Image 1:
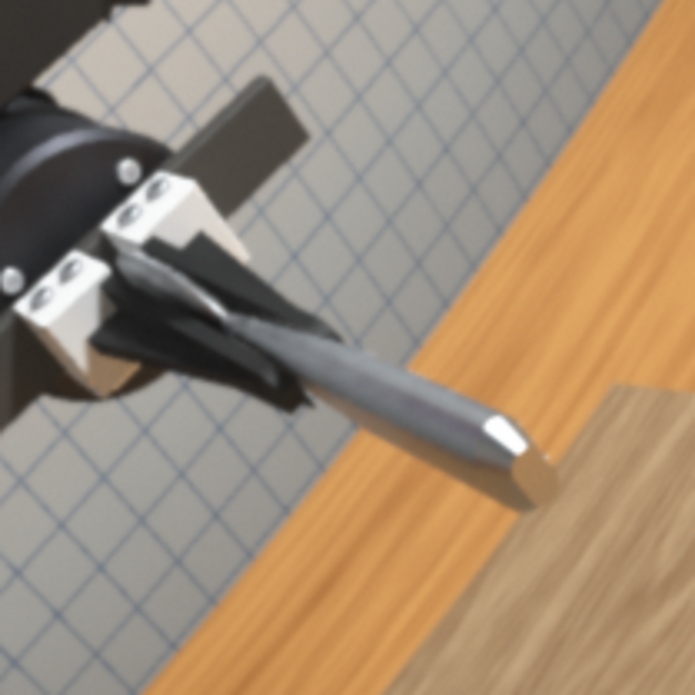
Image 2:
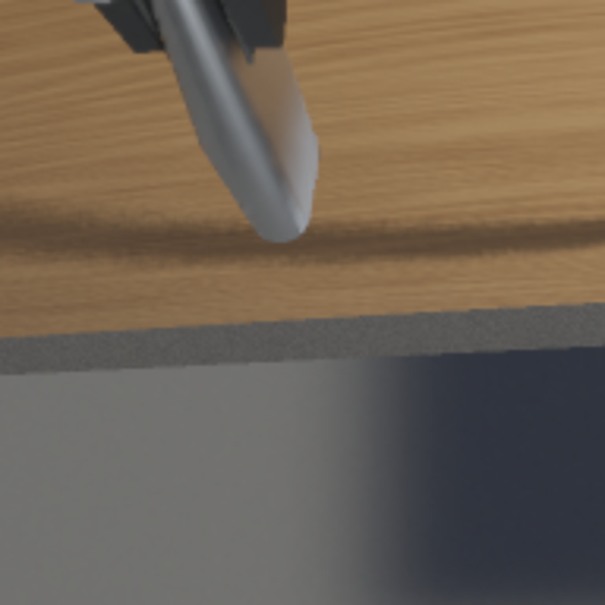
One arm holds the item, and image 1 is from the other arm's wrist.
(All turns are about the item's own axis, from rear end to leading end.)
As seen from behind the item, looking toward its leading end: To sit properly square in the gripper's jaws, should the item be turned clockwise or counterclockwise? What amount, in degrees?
Counterclockwise, 7.5 deg
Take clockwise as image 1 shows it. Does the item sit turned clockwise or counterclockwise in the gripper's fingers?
Counterclockwise
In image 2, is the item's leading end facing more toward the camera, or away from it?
Away
